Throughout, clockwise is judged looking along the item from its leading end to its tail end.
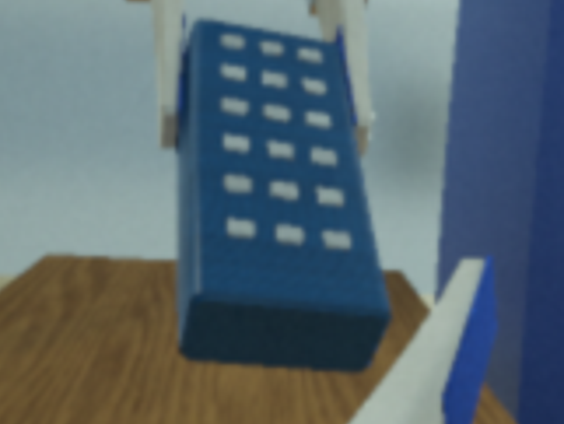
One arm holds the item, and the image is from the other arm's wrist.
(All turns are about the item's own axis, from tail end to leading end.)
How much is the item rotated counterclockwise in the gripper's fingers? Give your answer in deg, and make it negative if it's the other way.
-6.8
